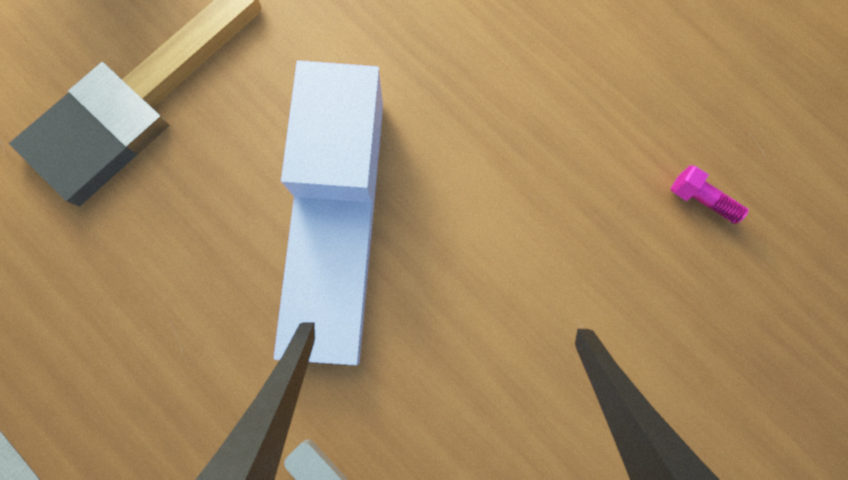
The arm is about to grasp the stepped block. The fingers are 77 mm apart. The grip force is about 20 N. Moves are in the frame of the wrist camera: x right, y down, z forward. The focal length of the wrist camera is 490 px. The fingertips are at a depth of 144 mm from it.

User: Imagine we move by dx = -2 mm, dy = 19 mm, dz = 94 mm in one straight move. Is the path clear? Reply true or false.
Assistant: true
